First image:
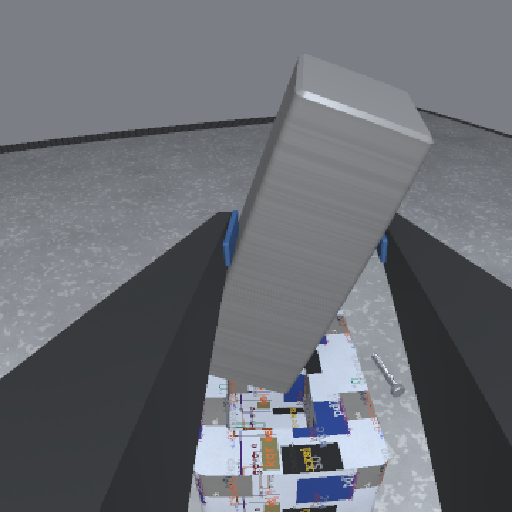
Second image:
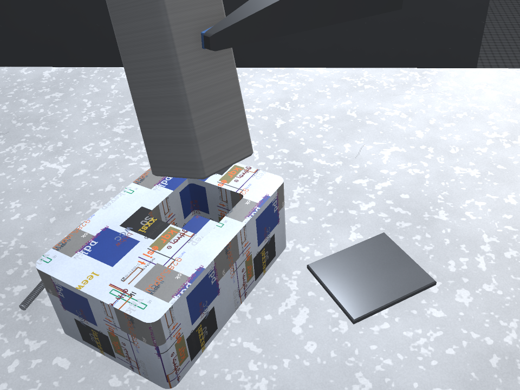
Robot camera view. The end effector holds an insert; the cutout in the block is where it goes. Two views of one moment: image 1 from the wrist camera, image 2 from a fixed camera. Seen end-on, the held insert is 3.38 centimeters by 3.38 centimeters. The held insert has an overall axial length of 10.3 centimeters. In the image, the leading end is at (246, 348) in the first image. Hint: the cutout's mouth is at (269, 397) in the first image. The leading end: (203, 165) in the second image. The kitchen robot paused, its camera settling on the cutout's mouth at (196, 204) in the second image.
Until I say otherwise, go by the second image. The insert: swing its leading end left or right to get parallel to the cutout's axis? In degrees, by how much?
4° left
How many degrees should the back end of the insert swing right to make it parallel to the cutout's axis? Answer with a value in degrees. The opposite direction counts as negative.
4
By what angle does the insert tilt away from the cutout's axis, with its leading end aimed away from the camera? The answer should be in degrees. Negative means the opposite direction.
-20
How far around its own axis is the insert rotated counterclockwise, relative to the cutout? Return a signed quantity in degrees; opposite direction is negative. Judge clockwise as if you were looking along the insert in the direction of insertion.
-6
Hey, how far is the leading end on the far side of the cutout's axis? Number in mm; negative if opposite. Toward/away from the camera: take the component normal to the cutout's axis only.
-6.0
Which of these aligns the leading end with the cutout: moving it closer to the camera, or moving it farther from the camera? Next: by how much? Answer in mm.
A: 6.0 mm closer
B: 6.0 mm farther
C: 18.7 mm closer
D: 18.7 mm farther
B
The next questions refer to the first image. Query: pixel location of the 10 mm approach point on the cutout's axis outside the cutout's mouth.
(269, 380)
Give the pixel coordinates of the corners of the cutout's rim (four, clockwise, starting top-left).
(227, 370), (306, 368), (317, 426), (225, 430)
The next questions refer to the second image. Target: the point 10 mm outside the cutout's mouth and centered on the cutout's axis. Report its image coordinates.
(193, 188)
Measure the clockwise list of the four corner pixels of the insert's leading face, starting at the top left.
(154, 176), (203, 153), (252, 155), (203, 179)
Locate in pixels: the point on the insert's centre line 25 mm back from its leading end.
(190, 110)
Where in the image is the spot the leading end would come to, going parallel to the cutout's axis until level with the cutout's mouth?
(210, 210)
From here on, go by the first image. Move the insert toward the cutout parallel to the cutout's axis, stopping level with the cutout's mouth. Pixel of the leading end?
(247, 397)
